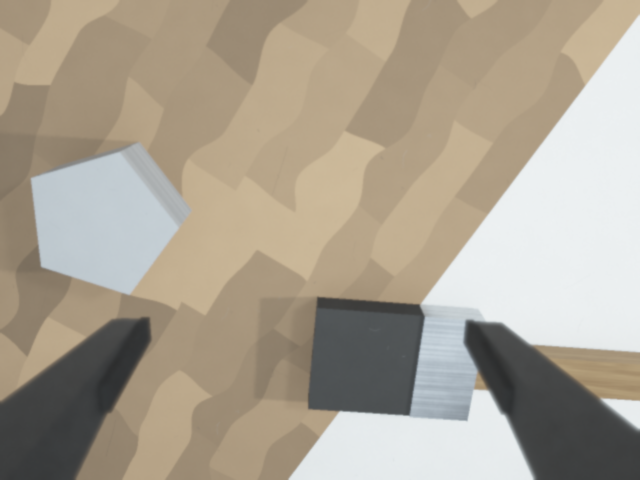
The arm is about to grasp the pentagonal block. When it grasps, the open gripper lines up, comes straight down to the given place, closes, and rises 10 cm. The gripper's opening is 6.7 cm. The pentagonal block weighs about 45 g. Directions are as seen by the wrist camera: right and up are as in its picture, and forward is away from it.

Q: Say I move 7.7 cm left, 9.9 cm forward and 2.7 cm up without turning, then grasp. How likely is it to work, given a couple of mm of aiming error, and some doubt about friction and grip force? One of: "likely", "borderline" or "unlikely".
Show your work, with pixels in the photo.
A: Open fingertips: (25, 218) and (201, 221)
Their height above the table: 1.7 cm
Way in: clear.
The fingers overlap it by 0.8 cm from their tips.
Width at the pads: 5.1 cm
Once gripped, the pads press on it head-on.
Weight: about 45 g
Center of mass: (111, 216), 0.4 cm horizontally from the middle of where it's gripped
The pads can hold that.
Answer: likely

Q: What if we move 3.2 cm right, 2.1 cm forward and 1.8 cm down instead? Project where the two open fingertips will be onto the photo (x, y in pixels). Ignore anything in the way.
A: (302, 389) and (569, 390)

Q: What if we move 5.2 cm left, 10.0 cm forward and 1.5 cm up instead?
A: (92, 248) and (266, 250)

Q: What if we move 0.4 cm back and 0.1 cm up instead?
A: (145, 326) and (469, 328)

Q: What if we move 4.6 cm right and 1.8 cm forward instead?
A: (361, 316) and (632, 319)

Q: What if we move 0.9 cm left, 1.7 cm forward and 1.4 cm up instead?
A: (133, 259) and (409, 262)

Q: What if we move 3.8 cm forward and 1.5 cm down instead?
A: (190, 362) and (430, 364)
